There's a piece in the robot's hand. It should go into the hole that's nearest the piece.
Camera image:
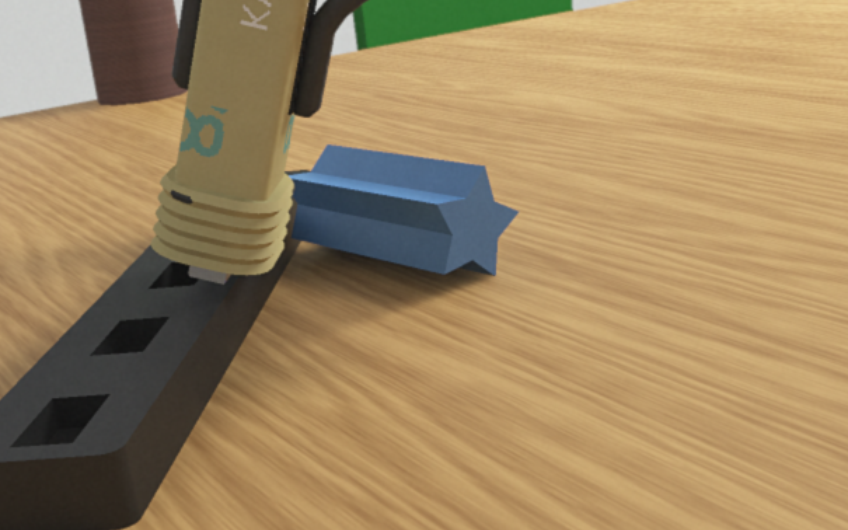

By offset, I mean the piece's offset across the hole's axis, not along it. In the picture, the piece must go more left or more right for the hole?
More left

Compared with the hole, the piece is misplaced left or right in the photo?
Right

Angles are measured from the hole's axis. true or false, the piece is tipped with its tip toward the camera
false

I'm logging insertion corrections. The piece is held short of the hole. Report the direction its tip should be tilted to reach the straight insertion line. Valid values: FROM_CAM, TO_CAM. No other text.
TO_CAM

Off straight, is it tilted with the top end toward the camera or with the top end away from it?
Top toward

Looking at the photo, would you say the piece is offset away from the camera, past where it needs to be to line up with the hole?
No

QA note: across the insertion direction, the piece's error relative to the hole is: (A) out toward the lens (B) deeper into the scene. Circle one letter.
A

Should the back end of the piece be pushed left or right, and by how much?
Left, 18°
